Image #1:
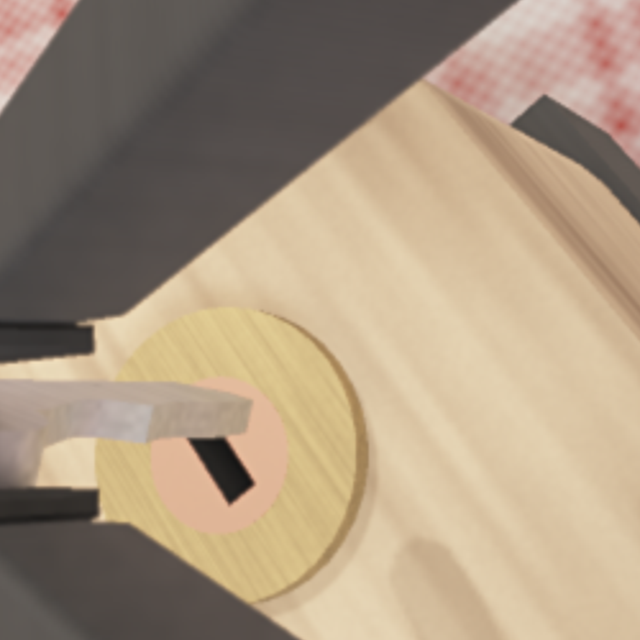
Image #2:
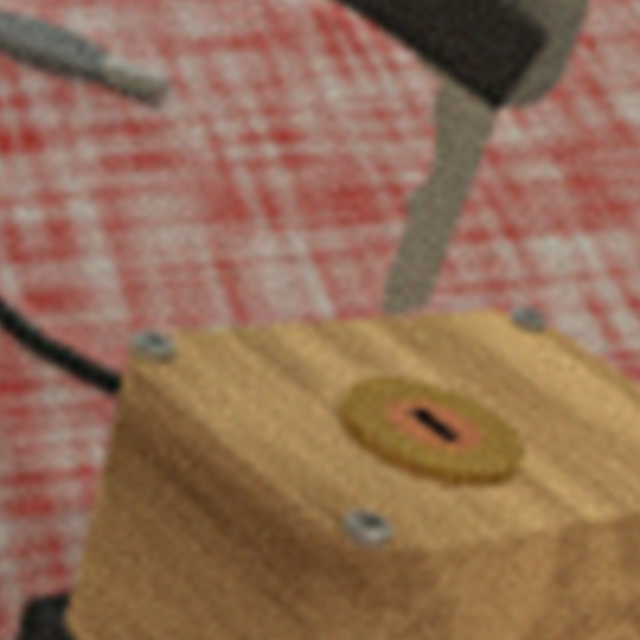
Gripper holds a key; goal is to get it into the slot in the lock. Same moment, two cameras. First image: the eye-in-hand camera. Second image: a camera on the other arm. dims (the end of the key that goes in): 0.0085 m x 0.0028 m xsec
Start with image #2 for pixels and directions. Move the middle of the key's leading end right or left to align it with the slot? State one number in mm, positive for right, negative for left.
+10.6

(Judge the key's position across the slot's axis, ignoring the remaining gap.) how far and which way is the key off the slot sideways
10.6 mm left

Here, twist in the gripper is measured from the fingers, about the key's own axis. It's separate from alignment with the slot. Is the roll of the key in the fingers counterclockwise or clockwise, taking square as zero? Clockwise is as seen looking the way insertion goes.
Clockwise

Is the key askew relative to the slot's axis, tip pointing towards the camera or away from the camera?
Towards

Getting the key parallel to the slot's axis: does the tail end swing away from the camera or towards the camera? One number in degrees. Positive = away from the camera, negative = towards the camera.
-5

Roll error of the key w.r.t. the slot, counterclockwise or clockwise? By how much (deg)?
36° counterclockwise

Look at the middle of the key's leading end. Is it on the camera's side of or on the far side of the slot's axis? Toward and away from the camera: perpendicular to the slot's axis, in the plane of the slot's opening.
Camera's side

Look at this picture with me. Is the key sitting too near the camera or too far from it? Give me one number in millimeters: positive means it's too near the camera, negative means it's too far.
+4.7 mm

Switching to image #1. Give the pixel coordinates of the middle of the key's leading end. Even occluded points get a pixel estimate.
[236, 412]

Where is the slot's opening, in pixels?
[217, 455]

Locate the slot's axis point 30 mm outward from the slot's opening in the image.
[16, 435]

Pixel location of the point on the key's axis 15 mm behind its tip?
[120, 413]

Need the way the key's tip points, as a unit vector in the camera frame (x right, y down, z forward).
[0.71, 0.01, 0.71]

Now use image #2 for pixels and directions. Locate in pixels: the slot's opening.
[434, 424]

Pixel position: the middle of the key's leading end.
[390, 311]

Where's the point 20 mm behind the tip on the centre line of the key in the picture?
[441, 173]

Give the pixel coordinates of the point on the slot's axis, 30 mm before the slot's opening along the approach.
[497, 231]

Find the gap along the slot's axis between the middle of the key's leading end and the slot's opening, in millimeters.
16.0

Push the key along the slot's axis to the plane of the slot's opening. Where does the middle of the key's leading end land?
[359, 414]

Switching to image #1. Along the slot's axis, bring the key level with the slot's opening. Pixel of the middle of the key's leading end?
[330, 425]
